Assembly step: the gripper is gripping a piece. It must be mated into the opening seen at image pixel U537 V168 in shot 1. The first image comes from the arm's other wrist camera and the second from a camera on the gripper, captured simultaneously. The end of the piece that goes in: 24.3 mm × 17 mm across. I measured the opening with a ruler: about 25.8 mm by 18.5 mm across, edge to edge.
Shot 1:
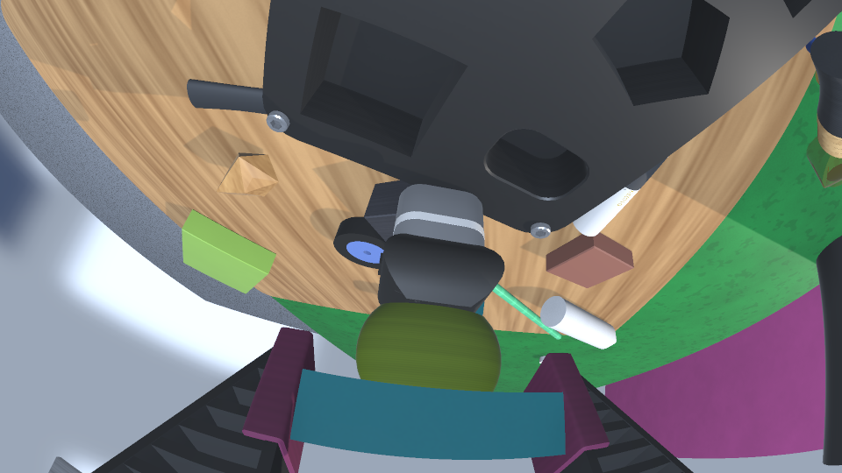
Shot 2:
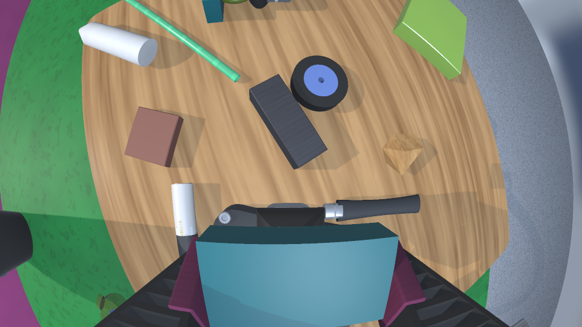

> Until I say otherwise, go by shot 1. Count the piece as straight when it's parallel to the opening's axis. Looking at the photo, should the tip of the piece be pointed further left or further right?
It should be pointed further right.

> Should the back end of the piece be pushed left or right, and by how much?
Left, 7°

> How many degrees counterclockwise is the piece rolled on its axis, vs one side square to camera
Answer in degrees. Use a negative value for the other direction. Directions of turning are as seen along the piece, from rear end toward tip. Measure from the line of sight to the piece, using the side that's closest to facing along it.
-10

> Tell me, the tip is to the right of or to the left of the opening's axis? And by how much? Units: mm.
26 mm left

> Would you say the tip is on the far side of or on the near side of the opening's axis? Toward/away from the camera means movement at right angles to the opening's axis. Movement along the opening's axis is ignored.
far side

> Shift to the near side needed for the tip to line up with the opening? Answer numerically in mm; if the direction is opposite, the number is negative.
18

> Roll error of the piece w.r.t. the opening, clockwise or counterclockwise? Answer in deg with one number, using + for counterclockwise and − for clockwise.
14

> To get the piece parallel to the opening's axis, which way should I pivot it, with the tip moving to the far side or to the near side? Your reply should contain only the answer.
near side

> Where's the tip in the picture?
(439, 206)

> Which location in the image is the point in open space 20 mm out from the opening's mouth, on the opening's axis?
(539, 235)

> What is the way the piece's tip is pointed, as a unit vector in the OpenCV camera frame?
[0.07, -0.80, 0.60]

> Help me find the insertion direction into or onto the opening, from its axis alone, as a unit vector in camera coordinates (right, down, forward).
[0.19, -0.84, 0.50]

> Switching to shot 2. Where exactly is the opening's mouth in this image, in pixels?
(250, 260)

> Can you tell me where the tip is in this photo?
(287, 218)

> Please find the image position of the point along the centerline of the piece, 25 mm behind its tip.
(290, 234)

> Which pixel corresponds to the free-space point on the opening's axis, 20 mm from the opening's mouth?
(249, 275)

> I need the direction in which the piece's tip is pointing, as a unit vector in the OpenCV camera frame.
[-0.06, -0.05, 1.00]

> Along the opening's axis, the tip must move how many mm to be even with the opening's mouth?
2 mm

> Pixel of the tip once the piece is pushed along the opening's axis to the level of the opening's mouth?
(287, 217)

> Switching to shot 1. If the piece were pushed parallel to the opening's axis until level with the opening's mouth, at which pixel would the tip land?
(440, 200)
